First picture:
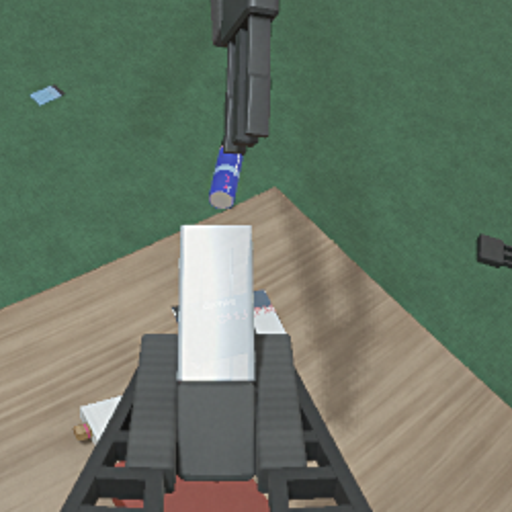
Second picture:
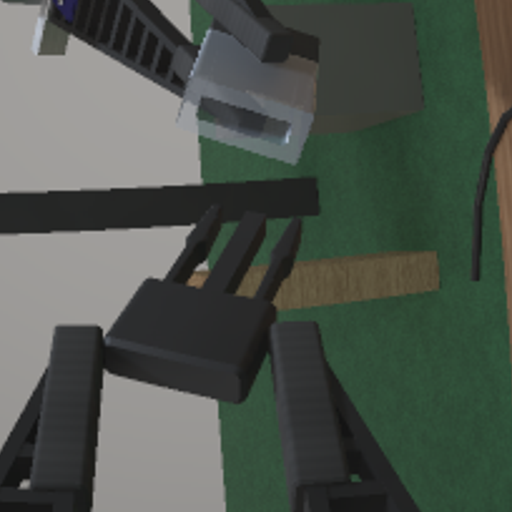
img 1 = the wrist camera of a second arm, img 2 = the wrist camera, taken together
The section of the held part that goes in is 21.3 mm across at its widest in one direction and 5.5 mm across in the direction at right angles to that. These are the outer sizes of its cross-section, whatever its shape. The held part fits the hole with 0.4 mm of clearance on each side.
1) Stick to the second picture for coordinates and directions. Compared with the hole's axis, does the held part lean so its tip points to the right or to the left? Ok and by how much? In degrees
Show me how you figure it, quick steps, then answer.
Tip at (256, 222)
30 mm back along its center line: (209, 306)
If it were straight, that would be at (240, 312)
The difference has a component of 31.6 px to the left
At about 5.62 px/mm, that's 31.6 / 5.62 = 5.6 mm
Its tail end leans asin(5.6 / 30) = 11° that way, so its tip points to the right
Final answer: right, 11°
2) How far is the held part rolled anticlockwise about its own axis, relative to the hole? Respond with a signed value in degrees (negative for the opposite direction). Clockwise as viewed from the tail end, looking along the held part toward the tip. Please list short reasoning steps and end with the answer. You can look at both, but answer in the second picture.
Across its tip, its midline runs from (212, 215) to (302, 230)
Matched to the hole, that would run from (214, 204) to (299, 240)
So it's rolled about 16° anticlockwise
Final answer: 16
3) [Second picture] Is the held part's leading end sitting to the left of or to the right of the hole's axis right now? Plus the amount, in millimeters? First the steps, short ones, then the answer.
Tip at (256, 222), hole at (243, 121)
Gap along the axis ≈ 28.8 mm
Pushed straight in, it lands at (268, 156)
Its miss has a component of 30.8 px to the right
Scale that way ≈ 4.32 px/mm
Offset = 30.8 / 4.32 = 7.1 mm
Final answer: right, 7.1 mm
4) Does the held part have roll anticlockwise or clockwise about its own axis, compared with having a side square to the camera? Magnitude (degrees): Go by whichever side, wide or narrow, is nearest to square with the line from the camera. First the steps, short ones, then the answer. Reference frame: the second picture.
Across its tip, its midline runs from (212, 215) to (302, 230)
Square to the camera, that would run from (215, 200) to (297, 244)
So it's rolled about 23° anticlockwise
Final answer: anticlockwise, 23°
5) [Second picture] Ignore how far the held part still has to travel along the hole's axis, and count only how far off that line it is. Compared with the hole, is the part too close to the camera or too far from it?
Too far
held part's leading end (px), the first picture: (245, 144)
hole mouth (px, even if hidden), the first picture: (216, 248)
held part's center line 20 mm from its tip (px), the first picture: (247, 67)
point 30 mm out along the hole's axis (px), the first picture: (216, 124)
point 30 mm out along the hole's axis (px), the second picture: (228, 187)
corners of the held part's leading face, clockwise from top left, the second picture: (212, 203), (302, 218), (301, 241), (212, 226)
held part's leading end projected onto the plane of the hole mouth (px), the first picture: (247, 259)
